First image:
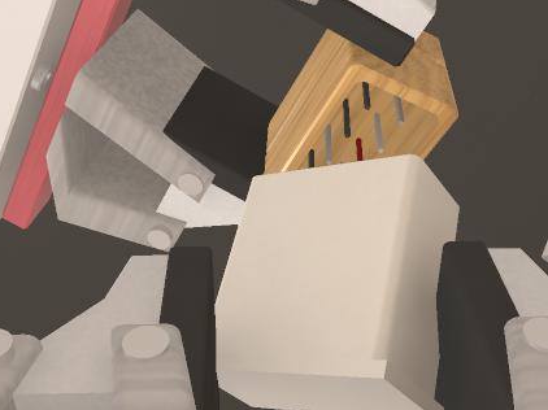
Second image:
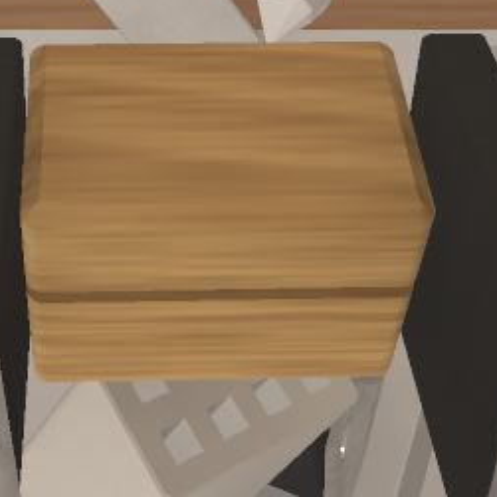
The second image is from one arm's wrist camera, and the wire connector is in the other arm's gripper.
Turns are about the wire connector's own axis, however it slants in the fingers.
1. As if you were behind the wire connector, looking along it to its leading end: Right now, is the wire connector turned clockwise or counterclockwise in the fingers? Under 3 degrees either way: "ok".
counterclockwise
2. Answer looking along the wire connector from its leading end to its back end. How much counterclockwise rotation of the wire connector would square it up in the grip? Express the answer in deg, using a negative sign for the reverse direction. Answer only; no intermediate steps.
+35
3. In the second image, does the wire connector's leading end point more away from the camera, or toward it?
toward
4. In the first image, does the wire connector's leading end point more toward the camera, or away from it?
away
